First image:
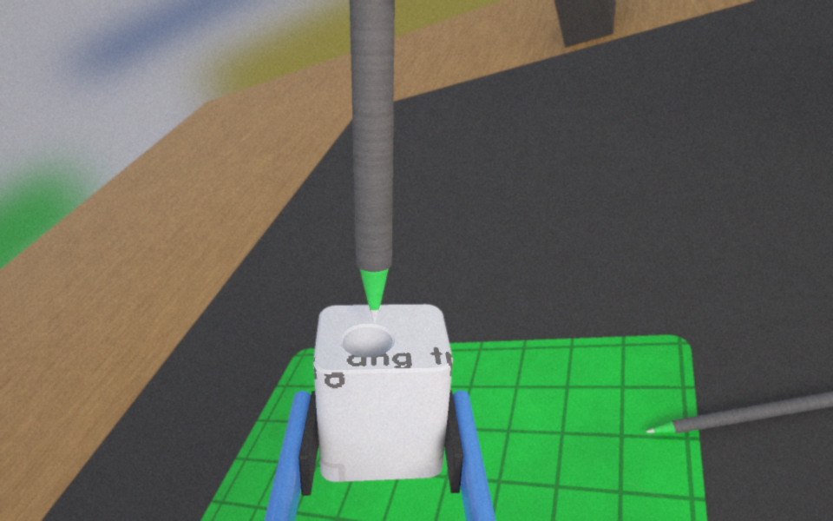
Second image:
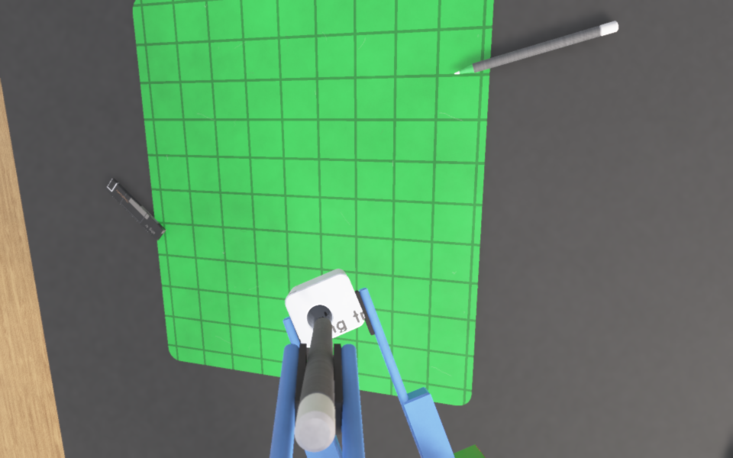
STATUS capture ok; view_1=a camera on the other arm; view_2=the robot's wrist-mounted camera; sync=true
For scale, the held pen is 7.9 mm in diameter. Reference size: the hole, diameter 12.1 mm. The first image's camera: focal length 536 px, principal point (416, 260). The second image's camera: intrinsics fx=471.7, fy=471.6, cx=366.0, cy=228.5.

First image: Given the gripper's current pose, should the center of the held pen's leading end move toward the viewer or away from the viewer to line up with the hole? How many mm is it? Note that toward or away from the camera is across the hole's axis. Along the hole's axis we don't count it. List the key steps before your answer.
Leading end at (374, 321), hole at (367, 339)
Gap along the axis ≈ 6.1 mm
Pushed straight in, it lands at (374, 342)
Its miss has a component of 2.5 px toward the viewer
Scale that way ≈ 2.54 px/mm
Offset = 2.5 / 2.54 = 1.0 mm
So: Away, 1.0 mm
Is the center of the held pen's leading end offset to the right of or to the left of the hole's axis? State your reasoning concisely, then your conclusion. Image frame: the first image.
Leading end at (374, 321), hole at (367, 339)
Gap along the axis ≈ 6.1 mm
Pushed straight in, it lands at (374, 342)
Its miss has a component of 6.7 px to the right
Scale that way ≈ 4.13 px/mm
Offset = 6.7 / 4.13 = 1.6 mm
So: Right
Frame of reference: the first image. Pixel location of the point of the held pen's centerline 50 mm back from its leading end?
(372, 107)
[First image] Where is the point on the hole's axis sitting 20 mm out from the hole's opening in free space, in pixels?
(367, 268)
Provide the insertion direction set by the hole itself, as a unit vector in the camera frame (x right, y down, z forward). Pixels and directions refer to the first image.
[-0.04, 0.87, 0.48]
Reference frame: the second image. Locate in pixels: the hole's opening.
(319, 317)
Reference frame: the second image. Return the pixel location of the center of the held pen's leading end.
(323, 320)
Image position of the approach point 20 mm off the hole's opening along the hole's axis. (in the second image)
(318, 325)
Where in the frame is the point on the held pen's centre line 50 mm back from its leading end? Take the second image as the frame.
(321, 344)
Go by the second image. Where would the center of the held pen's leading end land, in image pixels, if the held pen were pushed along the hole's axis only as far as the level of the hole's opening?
(323, 318)
